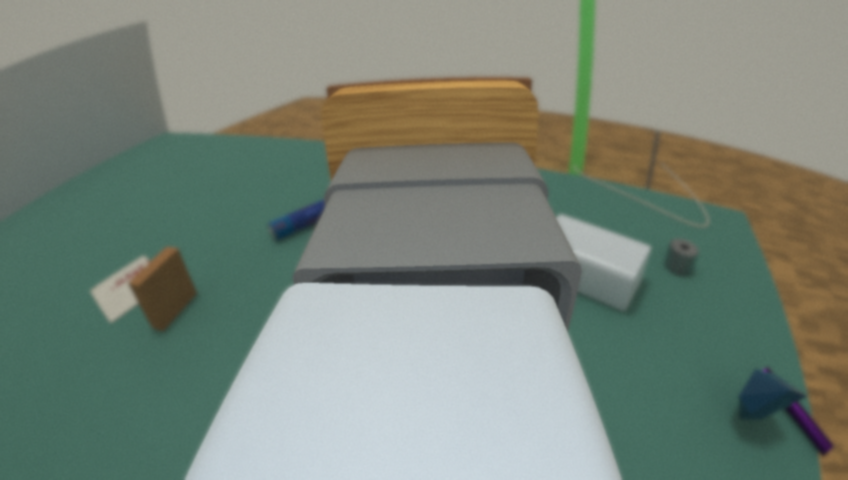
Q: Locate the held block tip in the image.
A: x=417, y=360
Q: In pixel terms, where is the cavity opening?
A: x=439, y=342
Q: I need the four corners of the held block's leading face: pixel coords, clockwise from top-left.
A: x=274, y=281, x=561, y=285, x=531, y=414, x=307, y=408
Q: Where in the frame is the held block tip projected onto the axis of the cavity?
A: x=439, y=377
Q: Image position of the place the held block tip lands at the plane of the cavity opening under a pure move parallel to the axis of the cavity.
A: x=418, y=325
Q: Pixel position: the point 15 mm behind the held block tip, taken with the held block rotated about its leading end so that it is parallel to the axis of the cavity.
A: x=414, y=422
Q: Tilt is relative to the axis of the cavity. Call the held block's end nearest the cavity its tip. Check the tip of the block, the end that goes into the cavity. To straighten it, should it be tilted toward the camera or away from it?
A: Toward the camera
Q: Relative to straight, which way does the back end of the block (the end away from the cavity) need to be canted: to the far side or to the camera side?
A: Far side
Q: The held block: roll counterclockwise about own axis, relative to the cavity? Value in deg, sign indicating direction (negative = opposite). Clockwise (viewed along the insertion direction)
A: -2
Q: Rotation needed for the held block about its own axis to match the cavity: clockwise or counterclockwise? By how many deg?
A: counterclockwise, 2°
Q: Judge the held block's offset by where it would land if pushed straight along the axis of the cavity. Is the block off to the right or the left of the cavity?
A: It's off to the left.
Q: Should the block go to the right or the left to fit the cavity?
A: It should go to the right.
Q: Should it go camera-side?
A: No.
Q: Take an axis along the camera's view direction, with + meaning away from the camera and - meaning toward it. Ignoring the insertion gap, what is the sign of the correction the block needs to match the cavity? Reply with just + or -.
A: +
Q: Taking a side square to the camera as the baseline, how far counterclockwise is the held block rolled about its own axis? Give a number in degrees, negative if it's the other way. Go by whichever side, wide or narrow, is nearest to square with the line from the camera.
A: 4
